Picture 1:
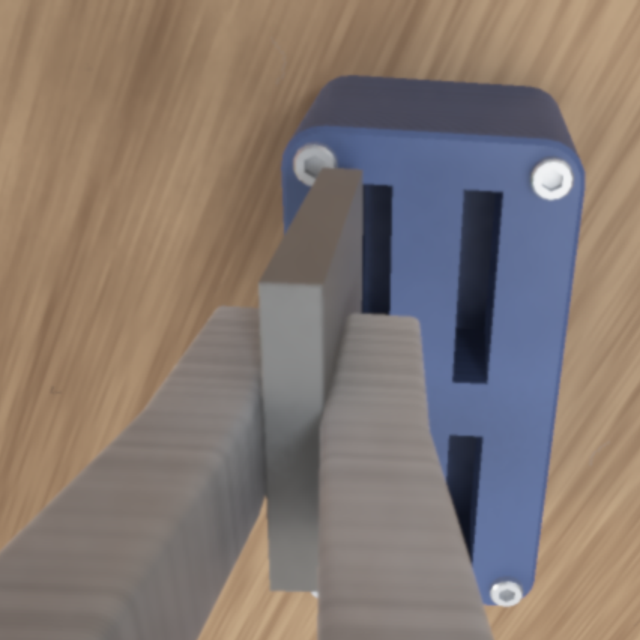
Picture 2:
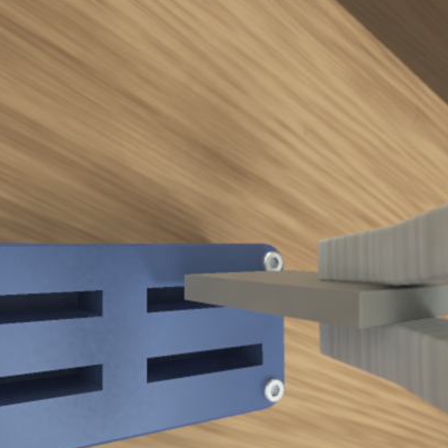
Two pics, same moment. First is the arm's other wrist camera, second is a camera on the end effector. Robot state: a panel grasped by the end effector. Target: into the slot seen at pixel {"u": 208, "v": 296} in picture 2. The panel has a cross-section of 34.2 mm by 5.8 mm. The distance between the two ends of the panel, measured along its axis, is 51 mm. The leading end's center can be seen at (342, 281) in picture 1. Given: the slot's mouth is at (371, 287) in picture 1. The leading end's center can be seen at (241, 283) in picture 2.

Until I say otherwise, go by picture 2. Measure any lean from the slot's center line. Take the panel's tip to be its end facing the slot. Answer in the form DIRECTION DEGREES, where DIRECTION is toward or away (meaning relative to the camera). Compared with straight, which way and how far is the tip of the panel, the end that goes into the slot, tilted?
toward 5.9

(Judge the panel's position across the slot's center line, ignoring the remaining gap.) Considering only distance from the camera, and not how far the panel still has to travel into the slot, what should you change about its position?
Move it closer to the camera

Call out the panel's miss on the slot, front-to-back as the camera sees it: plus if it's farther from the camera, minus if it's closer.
+4.1 mm

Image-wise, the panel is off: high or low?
High

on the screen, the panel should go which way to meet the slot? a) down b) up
a

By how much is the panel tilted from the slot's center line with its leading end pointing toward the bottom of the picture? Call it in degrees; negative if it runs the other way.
-0.5

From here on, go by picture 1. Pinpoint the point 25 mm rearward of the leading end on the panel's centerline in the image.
(323, 346)

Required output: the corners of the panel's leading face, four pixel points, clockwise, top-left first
(322, 167), (363, 169), (360, 385), (323, 383)

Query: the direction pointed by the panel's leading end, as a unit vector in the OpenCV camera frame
[-0.05, -0.39, 0.92]

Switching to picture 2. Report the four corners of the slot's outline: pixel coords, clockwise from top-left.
(146, 287), (262, 282), (262, 304), (146, 313)

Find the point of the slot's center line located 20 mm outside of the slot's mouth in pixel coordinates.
(251, 302)

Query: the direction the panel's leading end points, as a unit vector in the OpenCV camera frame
[-0.64, 0.01, 0.77]

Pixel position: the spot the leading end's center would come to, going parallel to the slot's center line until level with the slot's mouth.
(223, 281)

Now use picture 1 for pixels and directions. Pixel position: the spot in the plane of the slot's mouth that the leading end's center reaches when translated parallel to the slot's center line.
(348, 259)

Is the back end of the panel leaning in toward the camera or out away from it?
toward

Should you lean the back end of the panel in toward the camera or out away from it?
away

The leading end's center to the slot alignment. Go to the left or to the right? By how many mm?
right, 4.6 mm

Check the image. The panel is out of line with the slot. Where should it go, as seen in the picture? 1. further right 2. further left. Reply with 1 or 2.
1
